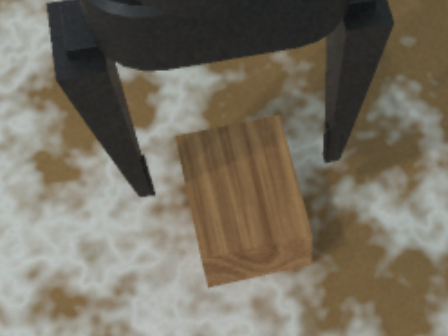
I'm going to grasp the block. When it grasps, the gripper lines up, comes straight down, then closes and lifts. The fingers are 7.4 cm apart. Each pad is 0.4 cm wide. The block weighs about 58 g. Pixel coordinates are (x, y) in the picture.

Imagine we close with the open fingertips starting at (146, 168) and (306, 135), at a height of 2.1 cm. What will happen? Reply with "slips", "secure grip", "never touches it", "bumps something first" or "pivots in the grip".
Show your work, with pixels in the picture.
Way in: clear.
The fingers overlap it by 1.3 cm from their tips.
Width at the pads: 4.6 cm
Once gripped, the pads press on it head-on.
Weight: about 58 g
Center of mass: (244, 201), 2.4 cm horizontally from the middle of where it's gripped
The pads can hold that.
Answer: secure grip
